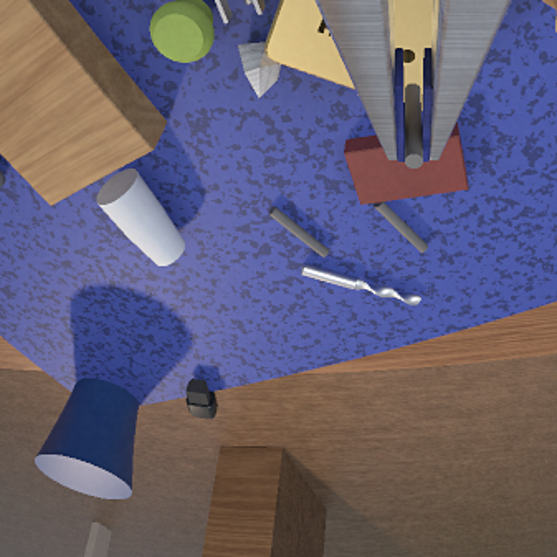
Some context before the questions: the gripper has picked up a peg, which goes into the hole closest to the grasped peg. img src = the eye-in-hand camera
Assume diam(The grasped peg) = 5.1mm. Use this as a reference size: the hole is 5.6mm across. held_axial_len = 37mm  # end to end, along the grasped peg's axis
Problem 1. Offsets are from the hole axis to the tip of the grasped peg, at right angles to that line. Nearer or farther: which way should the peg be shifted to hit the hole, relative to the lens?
Farther
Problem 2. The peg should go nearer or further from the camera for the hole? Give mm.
Further, 2.0 mm.
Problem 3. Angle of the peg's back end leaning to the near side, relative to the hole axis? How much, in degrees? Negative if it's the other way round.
0
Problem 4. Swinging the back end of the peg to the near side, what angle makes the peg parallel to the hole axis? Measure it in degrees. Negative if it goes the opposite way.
0
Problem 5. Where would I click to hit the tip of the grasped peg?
[412, 89]
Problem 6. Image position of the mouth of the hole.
[407, 56]
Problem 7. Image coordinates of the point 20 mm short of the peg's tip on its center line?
[413, 125]
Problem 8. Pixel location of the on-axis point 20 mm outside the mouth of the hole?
[407, 86]
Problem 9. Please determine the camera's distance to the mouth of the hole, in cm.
23.0 cm
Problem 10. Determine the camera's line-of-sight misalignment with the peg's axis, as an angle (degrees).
32
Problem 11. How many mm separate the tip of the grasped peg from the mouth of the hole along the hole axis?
25.5 mm
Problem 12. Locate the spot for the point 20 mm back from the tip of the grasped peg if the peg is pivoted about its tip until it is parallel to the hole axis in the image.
[413, 126]
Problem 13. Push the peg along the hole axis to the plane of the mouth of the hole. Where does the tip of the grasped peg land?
[412, 51]
